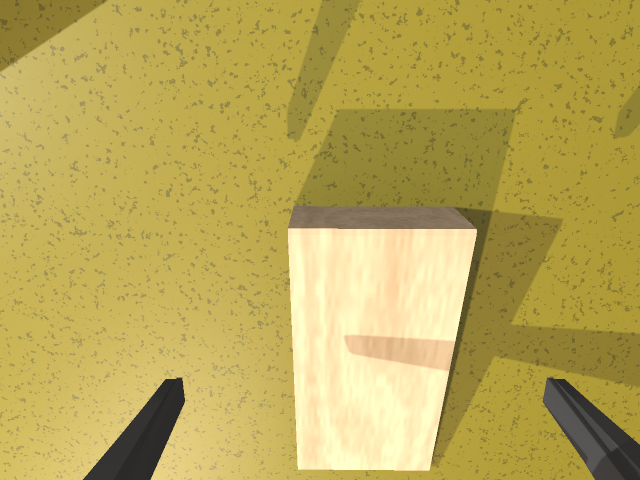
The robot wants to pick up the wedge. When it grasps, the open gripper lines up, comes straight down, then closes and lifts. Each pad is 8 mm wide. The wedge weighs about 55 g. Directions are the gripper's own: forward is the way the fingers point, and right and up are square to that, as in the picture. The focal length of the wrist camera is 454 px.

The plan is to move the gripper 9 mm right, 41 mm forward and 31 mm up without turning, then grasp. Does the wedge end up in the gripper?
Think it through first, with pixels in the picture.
Open fingertips: [238, 230] and [528, 229]
Their height above the table: 10 mm
Way in: clear.
The fingers overlap it by 16 mm from their tips.
Width at the pads: 54 mm
Once gripped, the pads press on it head-on.
Weight: about 55 g
Center of mass: [371, 325], 36 mm horizontally from the middle of where it's gripped
The pads can hold that.
Answer: Yes
